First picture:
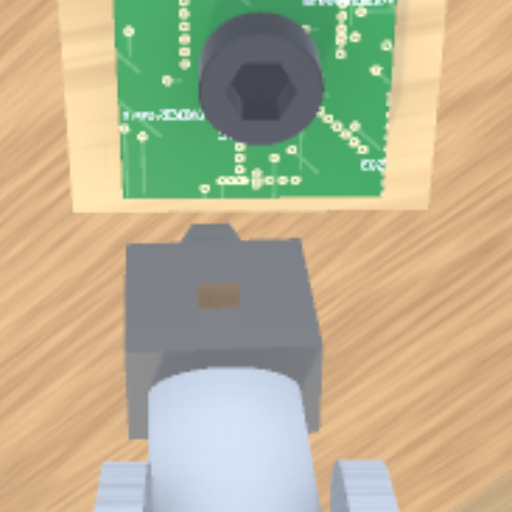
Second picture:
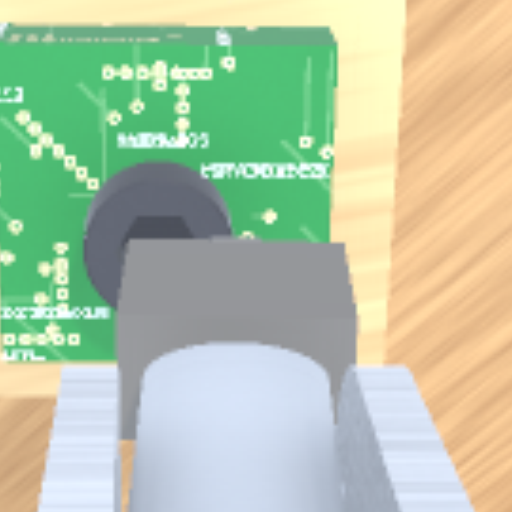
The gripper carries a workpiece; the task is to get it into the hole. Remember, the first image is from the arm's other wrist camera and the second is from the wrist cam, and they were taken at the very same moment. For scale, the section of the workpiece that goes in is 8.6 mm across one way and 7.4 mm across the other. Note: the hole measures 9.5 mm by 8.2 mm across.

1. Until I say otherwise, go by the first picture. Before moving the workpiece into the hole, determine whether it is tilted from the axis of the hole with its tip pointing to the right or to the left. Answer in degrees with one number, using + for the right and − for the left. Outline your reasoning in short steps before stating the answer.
Tip at [210, 250]
30 mm back along its center line: [227, 433]
If it were straight, that would be at [212, 434]
The difference has a component of 15.7 px to the right
At about 10.9 px/mm, that's 15.7 / 10.9 = 1.4 mm
Its rear end leans asin(1.4 / 30) = 3° that way, so its tip points to the left
Answer: -3
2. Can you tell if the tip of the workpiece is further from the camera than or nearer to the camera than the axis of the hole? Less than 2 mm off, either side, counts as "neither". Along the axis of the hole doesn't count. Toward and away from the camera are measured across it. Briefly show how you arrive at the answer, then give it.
The first picture: tip at [210, 250], hole at [261, 92]
The second picture: tip at [235, 274], hole at [159, 253]
Let g be the gap along the axis, d the offset away from the first picture's camera, and s the offset to the right in the first picture
s ≈ -6.9 mm
In the first picture it looks 17.2 mm out along the axis: 0.46 g + 0.89 d + 0.04 s = 17.2
In the second picture it looks 2.1 mm out along the axis: 0.33 g - 0.95 d + 0.01 s = 2.1
Solving: g = 25.4 mm, d = 6.5 mm
Answer: Further
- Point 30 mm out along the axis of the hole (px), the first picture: [272, 219]
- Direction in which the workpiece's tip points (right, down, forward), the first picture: [-0.04, -0.48, 0.88]
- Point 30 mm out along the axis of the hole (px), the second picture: [162, 362]
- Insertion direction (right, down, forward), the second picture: [-0.06, -0.43, 0.90]
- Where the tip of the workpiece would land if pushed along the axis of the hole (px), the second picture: [222, 191]
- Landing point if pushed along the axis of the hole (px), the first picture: [209, 139]
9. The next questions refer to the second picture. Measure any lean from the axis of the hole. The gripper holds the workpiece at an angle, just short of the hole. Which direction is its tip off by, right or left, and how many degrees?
Right, 3 degrees
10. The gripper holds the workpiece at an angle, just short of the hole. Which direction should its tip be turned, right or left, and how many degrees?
Left, 3 degrees
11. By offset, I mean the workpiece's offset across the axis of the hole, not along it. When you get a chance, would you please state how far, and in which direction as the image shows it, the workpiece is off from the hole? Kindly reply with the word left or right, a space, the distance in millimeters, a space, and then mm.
right 7.3 mm
